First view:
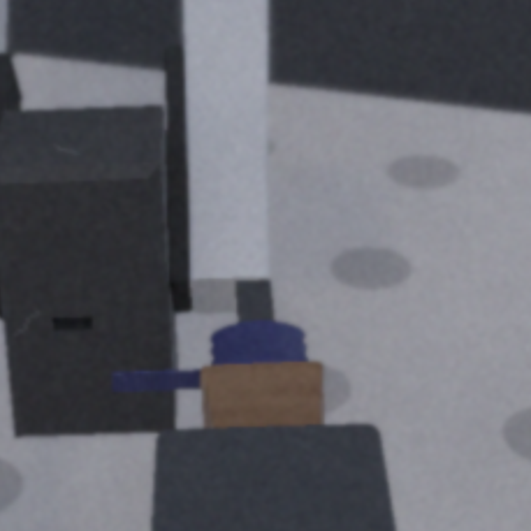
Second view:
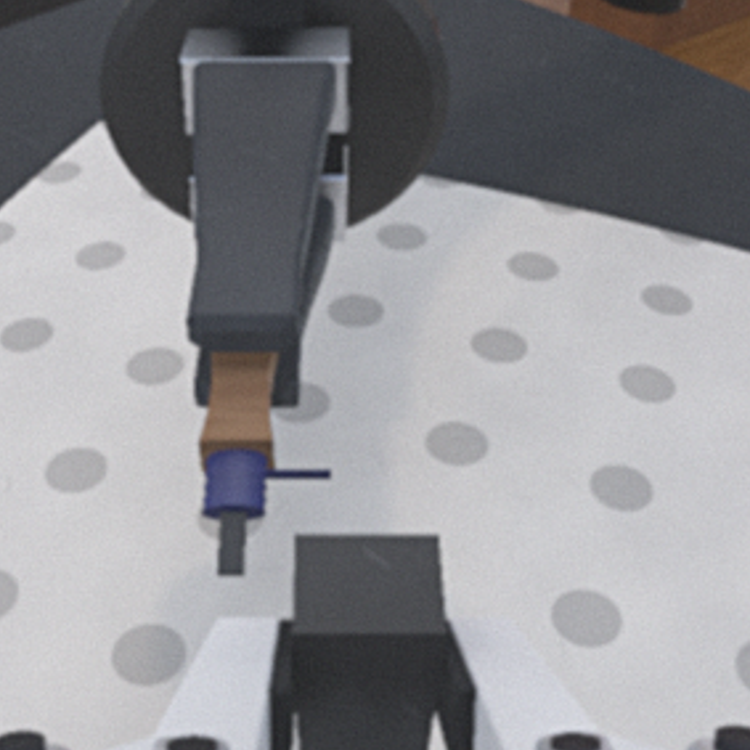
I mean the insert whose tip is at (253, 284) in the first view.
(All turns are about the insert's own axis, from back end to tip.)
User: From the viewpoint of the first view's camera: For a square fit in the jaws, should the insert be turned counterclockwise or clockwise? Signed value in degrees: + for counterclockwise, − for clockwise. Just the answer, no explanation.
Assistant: 0
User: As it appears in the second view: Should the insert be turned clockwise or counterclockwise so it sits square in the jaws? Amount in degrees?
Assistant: 0°
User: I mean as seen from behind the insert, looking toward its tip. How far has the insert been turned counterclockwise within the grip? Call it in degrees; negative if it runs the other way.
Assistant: 0
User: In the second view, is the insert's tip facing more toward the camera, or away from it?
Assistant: Toward
